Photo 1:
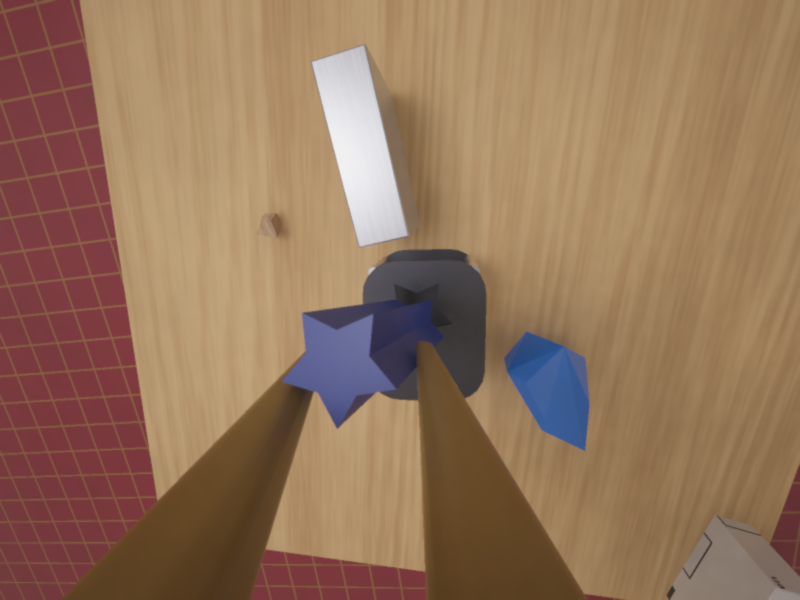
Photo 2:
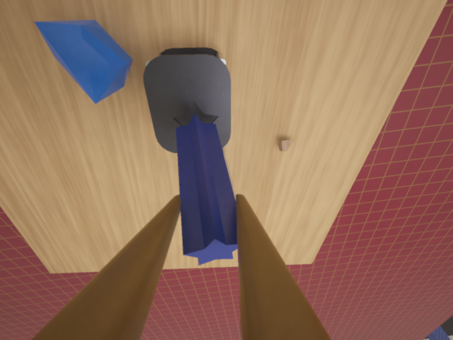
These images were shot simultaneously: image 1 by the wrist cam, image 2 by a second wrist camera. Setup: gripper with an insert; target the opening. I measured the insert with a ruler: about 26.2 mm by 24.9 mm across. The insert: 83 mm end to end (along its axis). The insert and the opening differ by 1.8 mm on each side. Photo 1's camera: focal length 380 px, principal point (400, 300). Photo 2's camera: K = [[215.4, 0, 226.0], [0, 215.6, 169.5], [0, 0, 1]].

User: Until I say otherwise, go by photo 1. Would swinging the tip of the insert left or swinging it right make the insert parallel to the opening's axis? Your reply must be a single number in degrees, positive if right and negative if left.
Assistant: -9
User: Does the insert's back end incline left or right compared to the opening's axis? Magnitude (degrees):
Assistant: 9 deg left
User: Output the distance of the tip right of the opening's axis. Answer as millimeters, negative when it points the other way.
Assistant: 0
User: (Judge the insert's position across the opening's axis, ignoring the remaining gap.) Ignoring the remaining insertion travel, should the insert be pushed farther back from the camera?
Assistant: No.
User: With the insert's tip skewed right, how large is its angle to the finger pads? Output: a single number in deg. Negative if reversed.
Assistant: 11
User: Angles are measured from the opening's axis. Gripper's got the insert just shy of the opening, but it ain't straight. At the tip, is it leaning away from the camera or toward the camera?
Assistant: Away
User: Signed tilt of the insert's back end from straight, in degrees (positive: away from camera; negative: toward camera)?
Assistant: -11°
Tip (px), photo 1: (413, 325)
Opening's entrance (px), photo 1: (417, 312)
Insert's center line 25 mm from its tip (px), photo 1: (399, 332)
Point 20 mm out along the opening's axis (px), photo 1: (413, 326)
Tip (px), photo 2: (196, 131)
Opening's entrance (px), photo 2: (196, 124)
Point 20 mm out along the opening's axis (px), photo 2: (195, 136)
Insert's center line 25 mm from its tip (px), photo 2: (200, 156)
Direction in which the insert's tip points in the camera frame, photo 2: [-0.19, -0.73, 0.65]
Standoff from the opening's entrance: 15 mm
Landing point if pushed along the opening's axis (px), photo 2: (197, 122)
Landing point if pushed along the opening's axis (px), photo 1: (415, 315)
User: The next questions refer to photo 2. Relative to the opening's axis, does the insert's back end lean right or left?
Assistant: Right
